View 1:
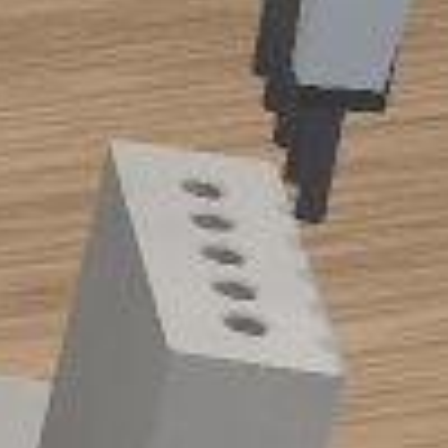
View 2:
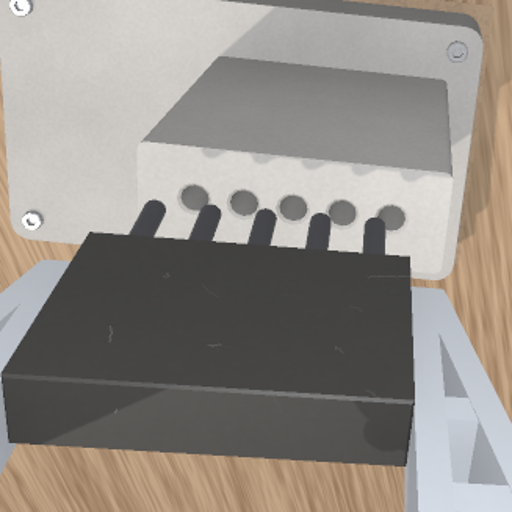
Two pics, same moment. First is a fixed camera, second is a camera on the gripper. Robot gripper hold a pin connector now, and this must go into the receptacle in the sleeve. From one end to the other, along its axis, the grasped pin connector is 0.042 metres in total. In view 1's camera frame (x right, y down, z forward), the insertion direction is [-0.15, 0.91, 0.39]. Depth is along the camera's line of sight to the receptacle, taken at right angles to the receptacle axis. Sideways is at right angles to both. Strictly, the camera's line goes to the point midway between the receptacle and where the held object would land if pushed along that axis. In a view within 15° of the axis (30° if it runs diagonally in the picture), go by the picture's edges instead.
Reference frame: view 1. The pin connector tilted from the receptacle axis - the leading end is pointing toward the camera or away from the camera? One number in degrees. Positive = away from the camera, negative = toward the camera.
4
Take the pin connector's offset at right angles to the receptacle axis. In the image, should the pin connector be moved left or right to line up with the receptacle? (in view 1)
Left
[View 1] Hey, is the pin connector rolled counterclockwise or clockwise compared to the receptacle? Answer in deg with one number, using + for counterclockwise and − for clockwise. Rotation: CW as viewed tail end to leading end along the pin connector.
0
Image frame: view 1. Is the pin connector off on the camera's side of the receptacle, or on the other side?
the other side
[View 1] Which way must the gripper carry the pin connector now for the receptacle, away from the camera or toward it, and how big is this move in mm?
Toward the camera, 3.3 mm.
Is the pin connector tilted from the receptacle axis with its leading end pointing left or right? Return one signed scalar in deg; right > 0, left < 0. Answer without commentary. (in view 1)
3
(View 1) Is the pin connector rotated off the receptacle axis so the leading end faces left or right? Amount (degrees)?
right, 3 degrees
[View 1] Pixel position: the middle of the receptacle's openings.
(223, 253)
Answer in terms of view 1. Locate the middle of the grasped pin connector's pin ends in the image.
(287, 142)
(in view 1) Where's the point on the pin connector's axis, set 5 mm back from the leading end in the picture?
(295, 99)
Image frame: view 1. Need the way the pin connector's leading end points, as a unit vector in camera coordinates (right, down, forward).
[-0.08, 0.90, 0.43]
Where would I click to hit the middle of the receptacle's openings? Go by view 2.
(293, 209)
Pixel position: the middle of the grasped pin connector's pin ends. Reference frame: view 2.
(266, 217)
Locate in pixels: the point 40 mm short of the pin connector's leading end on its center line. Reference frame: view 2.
(213, 410)
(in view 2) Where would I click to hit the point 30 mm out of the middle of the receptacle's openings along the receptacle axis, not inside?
(257, 308)
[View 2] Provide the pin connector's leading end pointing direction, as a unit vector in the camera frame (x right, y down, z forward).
[-0.03, -0.41, 0.91]
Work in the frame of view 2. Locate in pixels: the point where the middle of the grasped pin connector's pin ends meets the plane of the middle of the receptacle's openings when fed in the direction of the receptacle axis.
(280, 184)
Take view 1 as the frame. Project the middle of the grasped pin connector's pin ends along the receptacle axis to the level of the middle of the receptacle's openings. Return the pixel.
(260, 249)
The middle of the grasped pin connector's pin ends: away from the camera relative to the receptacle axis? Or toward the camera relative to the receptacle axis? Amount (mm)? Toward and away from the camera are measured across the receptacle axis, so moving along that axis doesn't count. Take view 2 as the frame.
toward, 3.4 mm
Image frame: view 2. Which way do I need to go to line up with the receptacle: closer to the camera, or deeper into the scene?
Deeper into the scene.
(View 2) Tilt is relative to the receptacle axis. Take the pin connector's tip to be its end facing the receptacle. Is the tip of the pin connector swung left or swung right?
It's swung left.
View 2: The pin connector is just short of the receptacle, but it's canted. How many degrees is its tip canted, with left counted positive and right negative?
+4°
